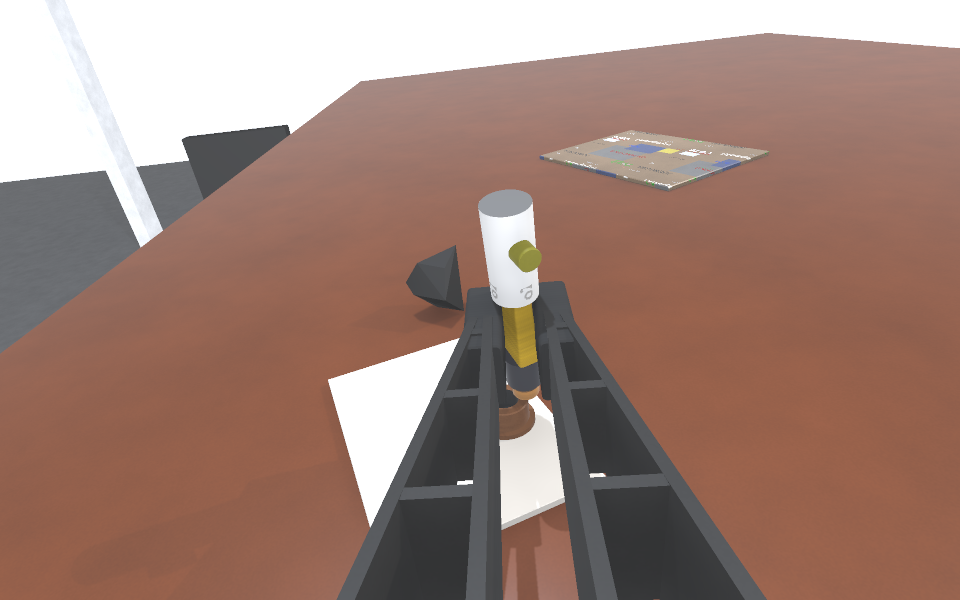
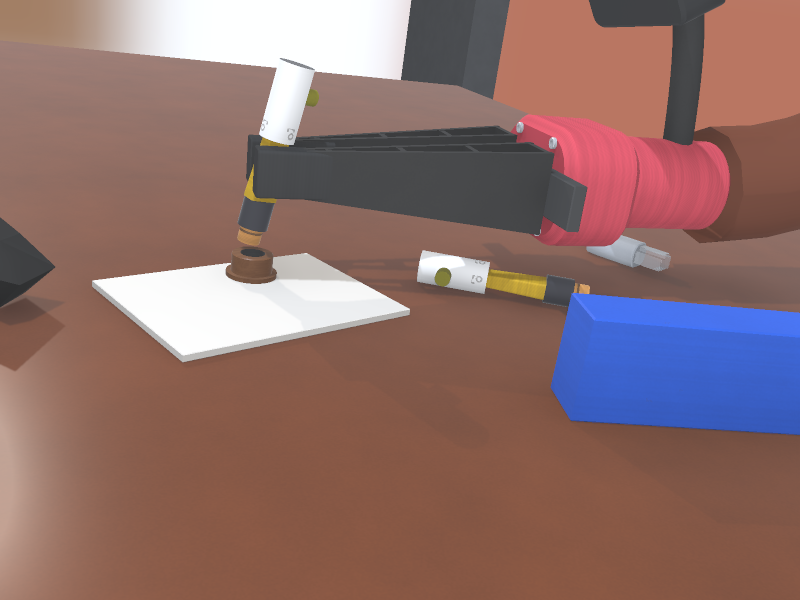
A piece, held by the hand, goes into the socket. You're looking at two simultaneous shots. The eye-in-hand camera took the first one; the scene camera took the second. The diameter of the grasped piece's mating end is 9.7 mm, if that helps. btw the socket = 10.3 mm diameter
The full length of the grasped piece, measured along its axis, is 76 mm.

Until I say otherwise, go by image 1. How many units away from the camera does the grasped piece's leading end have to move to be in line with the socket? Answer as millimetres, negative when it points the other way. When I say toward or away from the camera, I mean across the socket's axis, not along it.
-0.9

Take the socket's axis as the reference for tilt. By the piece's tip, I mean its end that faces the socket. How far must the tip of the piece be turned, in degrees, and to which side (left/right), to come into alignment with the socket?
2 degrees, left

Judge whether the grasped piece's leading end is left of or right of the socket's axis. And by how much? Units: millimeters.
8.0 mm right

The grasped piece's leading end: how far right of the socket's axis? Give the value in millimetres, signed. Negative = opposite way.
8.0

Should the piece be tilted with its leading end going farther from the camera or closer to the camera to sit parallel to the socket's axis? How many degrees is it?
11° closer

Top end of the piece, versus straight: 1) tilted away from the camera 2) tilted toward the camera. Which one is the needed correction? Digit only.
1

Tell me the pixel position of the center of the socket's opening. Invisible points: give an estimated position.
[504, 398]

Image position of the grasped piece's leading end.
[526, 390]

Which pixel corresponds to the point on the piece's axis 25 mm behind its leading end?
[520, 340]

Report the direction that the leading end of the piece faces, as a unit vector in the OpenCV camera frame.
[0.13, 0.76, 0.64]

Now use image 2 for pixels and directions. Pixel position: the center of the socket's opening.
[252, 252]

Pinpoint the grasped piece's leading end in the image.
[248, 241]

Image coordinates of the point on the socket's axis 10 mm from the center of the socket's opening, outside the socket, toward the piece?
[254, 229]

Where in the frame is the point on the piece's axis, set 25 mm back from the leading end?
[263, 185]

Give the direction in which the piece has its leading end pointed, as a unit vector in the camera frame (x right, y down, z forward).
[-0.31, 0.90, 0.32]

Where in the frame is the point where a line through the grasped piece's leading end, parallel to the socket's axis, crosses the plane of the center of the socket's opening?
[247, 246]

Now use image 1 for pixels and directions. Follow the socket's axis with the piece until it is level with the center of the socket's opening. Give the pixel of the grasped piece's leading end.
[526, 395]
